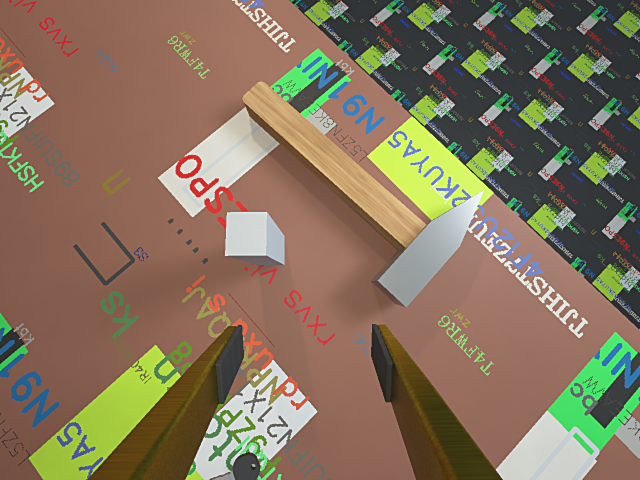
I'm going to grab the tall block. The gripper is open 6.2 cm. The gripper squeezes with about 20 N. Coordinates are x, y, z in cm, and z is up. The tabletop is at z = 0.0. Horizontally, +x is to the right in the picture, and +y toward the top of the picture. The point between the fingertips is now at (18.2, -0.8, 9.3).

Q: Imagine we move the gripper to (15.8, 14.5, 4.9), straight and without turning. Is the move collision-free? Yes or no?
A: No

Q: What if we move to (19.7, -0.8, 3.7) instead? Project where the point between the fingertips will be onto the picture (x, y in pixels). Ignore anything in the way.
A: (332, 323)

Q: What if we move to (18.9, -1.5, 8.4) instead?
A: (321, 350)
